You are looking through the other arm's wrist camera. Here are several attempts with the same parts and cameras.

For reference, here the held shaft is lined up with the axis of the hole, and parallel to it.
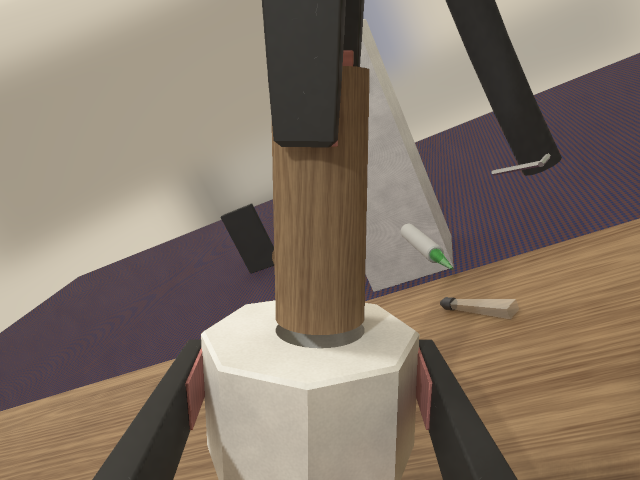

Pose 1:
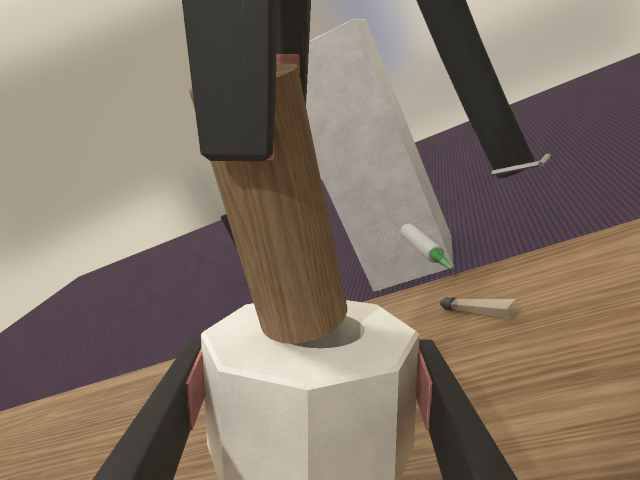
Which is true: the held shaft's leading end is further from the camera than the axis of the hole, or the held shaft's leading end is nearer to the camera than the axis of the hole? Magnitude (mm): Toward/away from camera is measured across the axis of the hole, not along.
1.1 mm further
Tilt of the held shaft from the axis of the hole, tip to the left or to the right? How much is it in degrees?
11.3 degrees right
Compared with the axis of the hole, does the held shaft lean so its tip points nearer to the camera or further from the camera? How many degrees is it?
13.5 degrees further
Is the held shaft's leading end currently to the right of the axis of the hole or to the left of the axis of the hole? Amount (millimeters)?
5.0 mm left
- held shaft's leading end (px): (303, 314)
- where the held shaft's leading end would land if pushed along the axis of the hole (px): (304, 327)

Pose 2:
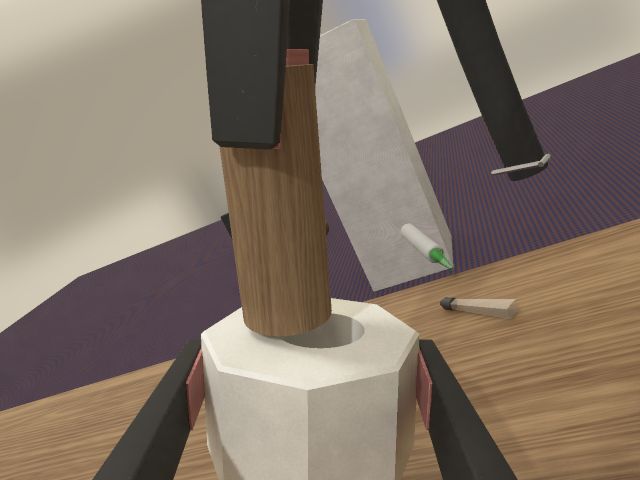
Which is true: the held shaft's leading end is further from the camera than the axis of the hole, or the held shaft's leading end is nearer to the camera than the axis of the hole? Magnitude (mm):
1.6 mm further
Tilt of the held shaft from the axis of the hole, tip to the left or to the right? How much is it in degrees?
4.5 degrees right
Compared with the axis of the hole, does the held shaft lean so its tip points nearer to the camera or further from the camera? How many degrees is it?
6.0 degrees further
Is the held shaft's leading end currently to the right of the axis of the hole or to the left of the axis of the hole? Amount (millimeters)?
9.9 mm left
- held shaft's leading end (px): (287, 313)
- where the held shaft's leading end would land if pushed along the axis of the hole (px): (287, 327)

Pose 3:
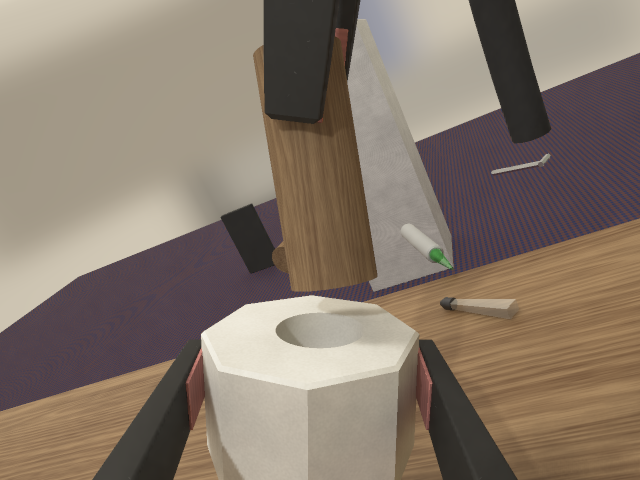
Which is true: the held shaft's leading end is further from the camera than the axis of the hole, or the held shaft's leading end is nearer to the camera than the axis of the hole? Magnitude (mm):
4.9 mm further
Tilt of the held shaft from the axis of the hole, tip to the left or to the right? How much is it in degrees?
9.3 degrees right
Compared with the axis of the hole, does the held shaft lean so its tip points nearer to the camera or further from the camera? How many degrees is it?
11.0 degrees nearer
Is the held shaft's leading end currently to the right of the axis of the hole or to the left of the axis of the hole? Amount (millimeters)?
4.4 mm right
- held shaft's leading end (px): (334, 282)
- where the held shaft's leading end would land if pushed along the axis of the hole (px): (334, 322)

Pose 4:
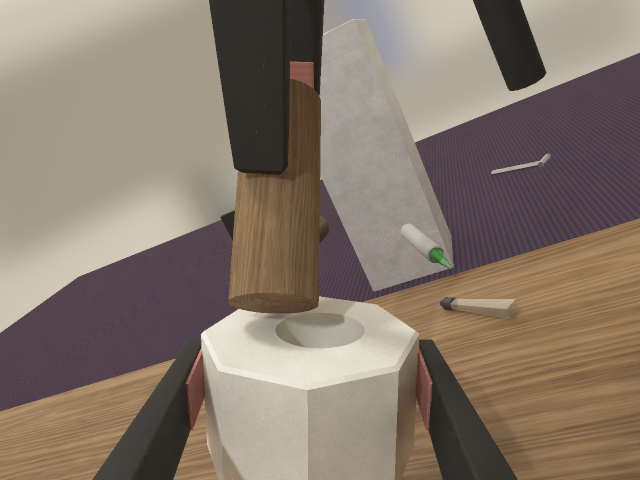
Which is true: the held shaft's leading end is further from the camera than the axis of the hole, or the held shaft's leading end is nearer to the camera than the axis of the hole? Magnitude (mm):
0.1 mm nearer
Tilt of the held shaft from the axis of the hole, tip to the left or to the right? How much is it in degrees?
2.1 degrees left
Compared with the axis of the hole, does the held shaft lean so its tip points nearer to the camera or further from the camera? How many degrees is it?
33.6 degrees nearer
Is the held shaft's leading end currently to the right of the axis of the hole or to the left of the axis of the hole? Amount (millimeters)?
14.0 mm left
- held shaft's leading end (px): (273, 304)
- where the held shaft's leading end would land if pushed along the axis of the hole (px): (274, 330)

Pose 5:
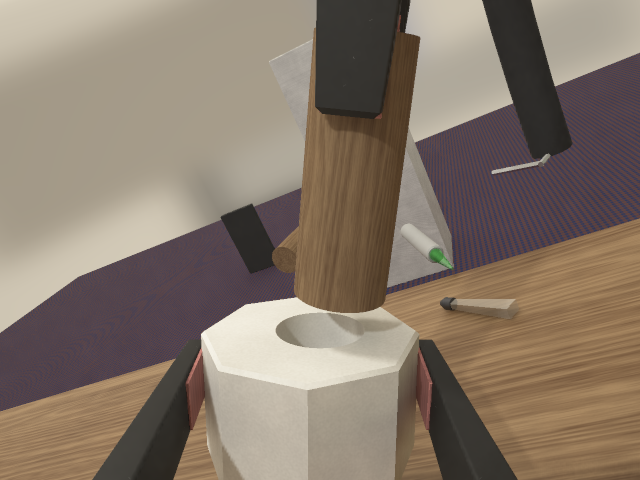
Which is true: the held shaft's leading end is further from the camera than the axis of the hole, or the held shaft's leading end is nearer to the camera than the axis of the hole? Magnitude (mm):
2.7 mm nearer
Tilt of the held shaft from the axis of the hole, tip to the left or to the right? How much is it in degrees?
5.0 degrees left
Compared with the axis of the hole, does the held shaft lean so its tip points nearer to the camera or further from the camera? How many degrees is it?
3.9 degrees further
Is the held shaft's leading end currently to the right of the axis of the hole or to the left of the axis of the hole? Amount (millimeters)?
5.9 mm right
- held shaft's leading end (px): (339, 293)
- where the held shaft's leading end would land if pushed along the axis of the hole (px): (339, 332)

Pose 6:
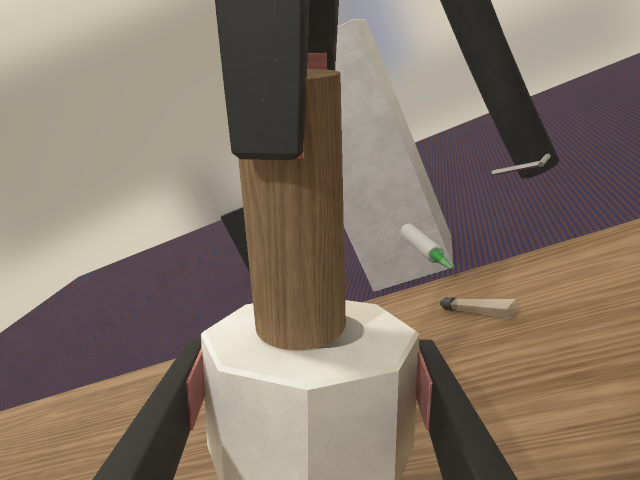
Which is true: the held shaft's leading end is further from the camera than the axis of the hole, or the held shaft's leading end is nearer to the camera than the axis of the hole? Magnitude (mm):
2.4 mm nearer
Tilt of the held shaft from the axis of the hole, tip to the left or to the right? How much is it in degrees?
2.4 degrees right
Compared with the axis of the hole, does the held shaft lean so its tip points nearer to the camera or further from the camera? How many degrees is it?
9.8 degrees further
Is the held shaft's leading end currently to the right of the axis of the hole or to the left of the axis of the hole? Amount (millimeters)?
5.9 mm left
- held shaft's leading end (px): (300, 323)
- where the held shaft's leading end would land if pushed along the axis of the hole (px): (300, 332)

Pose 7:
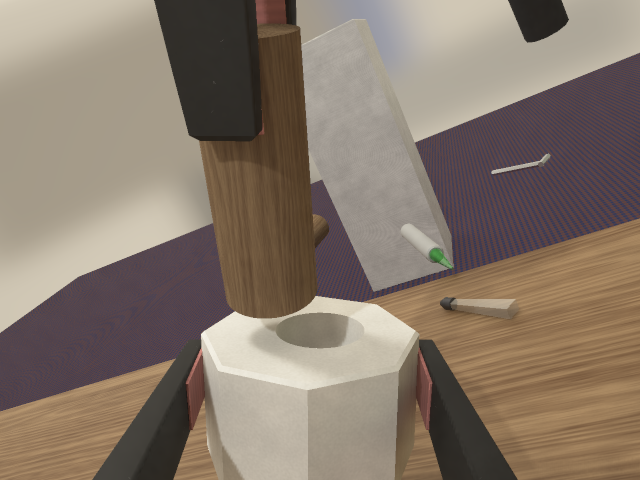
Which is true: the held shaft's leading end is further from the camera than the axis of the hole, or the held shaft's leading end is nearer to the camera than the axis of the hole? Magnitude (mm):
1.8 mm nearer
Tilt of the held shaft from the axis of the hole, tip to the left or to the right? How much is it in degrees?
3.8 degrees right
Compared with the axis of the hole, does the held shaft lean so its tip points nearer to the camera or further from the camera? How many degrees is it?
15.6 degrees further
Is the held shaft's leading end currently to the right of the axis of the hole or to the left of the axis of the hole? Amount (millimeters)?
14.4 mm left
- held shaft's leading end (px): (271, 290)
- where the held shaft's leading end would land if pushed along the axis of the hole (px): (272, 332)
